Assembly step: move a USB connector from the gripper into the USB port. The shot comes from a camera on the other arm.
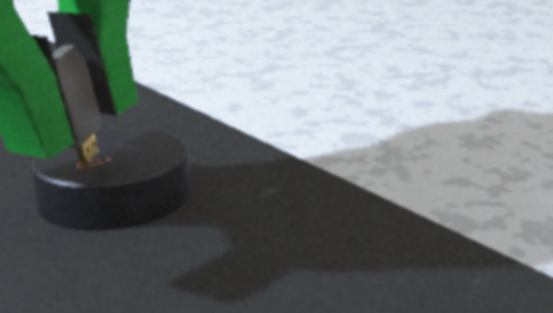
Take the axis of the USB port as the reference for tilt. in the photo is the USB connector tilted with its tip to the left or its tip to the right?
right
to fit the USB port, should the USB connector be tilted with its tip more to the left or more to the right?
left
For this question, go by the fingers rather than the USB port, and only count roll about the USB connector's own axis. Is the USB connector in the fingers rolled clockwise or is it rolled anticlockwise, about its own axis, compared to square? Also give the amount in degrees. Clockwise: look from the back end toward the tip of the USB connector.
Unclear from this view: probably between 3 degrees clockwise and 28 degrees anticlockwise. A closer look or another angle would help.
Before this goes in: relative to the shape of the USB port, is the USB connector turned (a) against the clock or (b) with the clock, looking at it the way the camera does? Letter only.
a
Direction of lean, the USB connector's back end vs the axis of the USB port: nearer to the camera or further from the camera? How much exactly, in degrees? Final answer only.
nearer, 4 degrees
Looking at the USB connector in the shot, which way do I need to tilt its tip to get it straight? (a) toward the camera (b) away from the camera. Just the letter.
a
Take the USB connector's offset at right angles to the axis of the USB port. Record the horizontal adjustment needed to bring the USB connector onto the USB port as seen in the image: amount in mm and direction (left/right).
1 mm right
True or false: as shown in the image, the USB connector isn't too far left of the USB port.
False
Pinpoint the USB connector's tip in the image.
(89, 157)
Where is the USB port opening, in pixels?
(93, 162)
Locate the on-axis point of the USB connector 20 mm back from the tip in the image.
(71, 93)
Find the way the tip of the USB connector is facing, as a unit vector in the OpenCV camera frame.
[0.14, 0.91, 0.38]
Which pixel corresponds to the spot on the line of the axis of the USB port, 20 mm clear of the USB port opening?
(87, 93)
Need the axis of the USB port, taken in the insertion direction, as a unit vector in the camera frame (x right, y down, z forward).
[0.00, 0.96, 0.27]
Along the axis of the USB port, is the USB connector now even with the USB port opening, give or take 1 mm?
yes
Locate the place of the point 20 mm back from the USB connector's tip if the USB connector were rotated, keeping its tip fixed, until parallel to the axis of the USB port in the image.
(83, 89)
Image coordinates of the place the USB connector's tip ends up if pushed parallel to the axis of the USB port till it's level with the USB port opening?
(89, 160)
